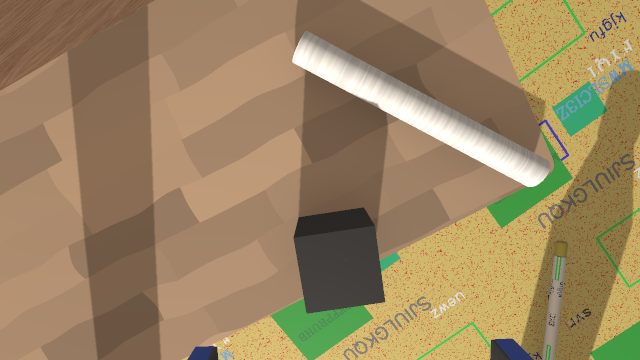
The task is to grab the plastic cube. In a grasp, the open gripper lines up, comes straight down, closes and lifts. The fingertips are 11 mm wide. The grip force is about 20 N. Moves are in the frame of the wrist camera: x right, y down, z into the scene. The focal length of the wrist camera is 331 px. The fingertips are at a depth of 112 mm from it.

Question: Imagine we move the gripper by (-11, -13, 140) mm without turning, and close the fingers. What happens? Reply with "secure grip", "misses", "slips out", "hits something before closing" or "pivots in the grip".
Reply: secure grip

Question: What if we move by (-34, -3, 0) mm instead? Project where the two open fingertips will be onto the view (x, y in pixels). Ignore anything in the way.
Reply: (117, 351) and (389, 344)

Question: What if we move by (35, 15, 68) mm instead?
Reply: (320, 320) and (490, 316)

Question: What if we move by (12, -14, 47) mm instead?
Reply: (273, 278) and (464, 273)
